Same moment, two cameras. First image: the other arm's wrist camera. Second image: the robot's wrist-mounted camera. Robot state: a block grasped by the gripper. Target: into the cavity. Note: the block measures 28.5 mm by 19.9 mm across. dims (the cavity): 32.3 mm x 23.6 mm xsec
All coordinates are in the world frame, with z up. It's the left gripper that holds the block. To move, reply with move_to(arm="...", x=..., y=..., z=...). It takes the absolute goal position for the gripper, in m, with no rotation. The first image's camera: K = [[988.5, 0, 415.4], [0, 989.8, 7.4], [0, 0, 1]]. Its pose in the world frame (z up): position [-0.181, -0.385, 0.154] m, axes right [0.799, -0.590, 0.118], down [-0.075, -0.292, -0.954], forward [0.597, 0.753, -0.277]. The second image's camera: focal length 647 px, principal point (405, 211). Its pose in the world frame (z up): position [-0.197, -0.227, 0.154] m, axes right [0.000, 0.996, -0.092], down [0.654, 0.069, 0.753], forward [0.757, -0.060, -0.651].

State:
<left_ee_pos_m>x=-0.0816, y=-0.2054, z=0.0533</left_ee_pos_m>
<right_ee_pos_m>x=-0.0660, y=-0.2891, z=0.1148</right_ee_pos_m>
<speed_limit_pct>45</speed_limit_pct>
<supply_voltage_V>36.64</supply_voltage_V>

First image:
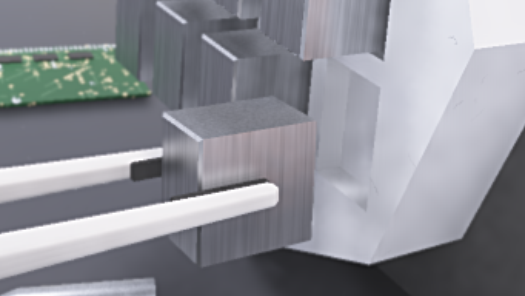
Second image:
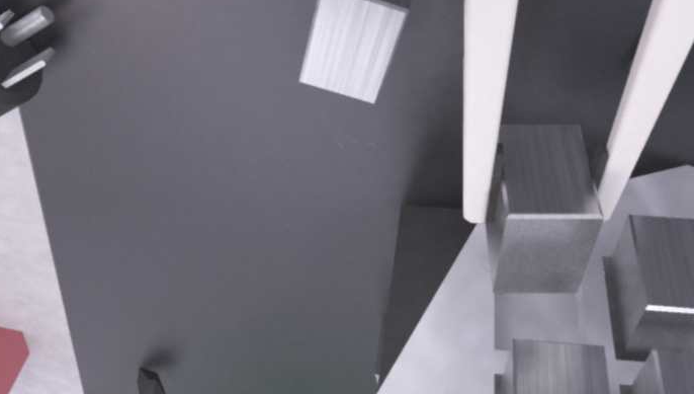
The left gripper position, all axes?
x=-0.0816, y=-0.2054, z=0.0533

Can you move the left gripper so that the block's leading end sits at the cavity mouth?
move_to(arm="left", x=-0.0640, y=-0.1999, z=0.0568)

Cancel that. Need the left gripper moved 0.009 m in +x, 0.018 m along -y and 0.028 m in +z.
move_to(arm="left", x=-0.0726, y=-0.2234, z=0.0813)
